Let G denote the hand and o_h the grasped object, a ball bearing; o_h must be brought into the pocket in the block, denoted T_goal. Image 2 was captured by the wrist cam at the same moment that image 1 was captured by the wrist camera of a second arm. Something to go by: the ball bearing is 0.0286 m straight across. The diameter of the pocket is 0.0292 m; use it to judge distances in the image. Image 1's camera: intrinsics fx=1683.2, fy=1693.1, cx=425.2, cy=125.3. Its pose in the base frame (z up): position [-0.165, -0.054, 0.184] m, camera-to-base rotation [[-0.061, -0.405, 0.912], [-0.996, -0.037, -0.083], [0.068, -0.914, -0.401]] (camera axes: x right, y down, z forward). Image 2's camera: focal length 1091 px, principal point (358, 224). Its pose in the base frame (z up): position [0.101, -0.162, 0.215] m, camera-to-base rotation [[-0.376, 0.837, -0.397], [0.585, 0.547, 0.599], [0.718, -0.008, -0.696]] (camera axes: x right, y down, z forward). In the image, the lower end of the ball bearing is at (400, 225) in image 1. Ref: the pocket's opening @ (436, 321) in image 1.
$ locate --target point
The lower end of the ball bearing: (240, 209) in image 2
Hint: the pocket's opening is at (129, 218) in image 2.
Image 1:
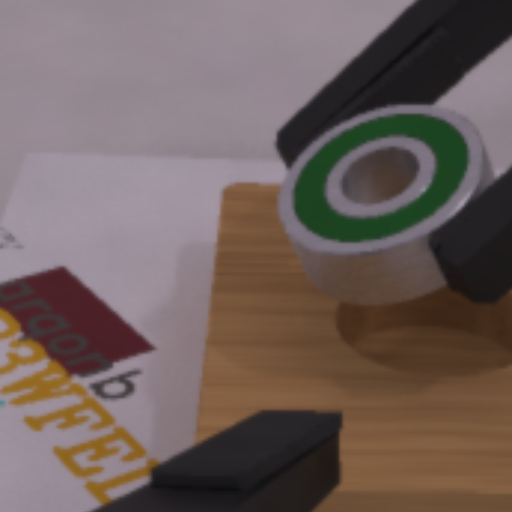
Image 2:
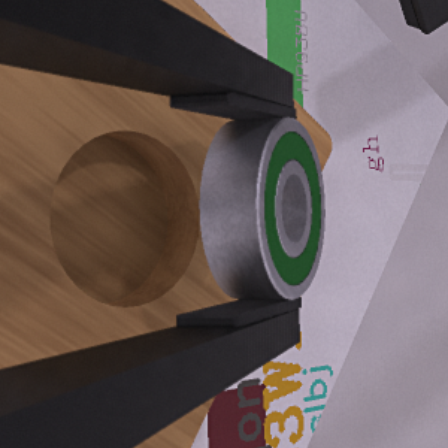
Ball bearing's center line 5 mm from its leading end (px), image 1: (389, 199)
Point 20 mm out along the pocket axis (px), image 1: (447, 195)
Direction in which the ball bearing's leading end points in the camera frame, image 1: [0.28, 0.74, 0.61]
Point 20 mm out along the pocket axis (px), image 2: (204, 217)
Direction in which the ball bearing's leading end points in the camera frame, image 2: [-0.95, 0.01, 0.31]
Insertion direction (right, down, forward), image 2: [-0.72, 0.01, 0.70]
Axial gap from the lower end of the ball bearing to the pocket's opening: 18 mm
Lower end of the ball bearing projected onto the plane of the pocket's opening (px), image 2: (172, 211)
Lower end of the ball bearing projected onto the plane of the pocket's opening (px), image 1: (392, 342)
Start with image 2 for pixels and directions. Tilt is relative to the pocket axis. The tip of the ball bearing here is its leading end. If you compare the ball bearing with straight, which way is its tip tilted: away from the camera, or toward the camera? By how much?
Toward the camera, 26 degrees
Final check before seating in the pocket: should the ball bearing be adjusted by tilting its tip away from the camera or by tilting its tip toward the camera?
It should be adjusted by tilting its tip 26° away from the camera.
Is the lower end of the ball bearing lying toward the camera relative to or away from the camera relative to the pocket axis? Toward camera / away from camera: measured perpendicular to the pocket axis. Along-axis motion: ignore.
Away
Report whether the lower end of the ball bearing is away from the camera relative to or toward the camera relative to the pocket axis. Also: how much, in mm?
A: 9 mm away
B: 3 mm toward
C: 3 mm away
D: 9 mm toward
A
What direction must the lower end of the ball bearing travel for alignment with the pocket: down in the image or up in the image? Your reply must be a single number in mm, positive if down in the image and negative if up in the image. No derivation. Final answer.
1
